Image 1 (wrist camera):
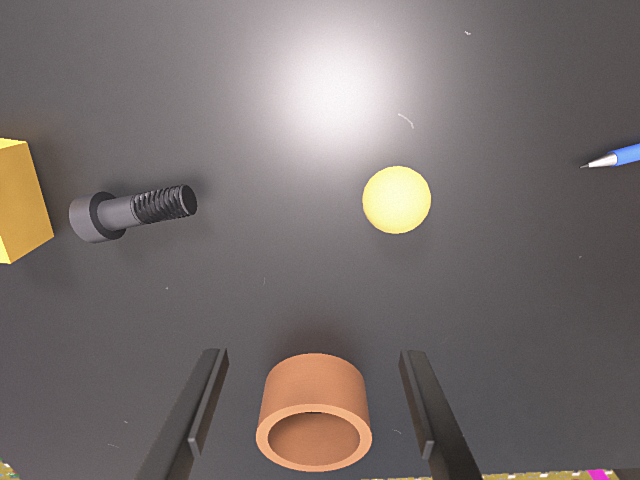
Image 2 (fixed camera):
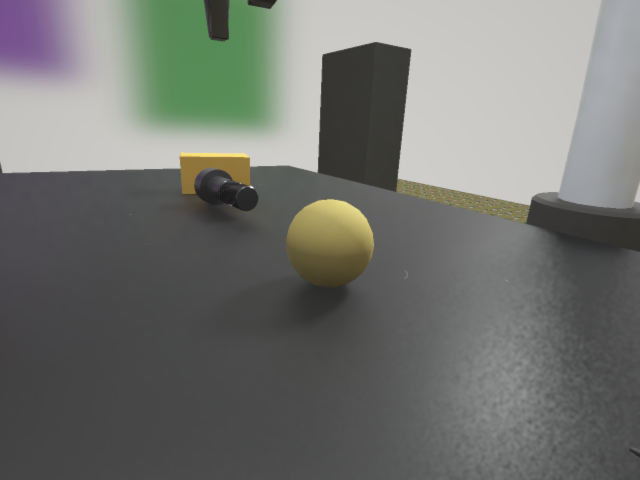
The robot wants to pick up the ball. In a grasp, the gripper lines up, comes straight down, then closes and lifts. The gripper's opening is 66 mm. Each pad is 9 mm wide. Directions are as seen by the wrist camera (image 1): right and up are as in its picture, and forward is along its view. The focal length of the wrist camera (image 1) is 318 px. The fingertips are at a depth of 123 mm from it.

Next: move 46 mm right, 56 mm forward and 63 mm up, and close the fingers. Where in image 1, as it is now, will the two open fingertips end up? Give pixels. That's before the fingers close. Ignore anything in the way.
(338, 208) and (456, 208)

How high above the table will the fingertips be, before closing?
34 mm

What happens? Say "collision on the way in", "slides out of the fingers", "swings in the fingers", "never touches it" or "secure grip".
slides out of the fingers
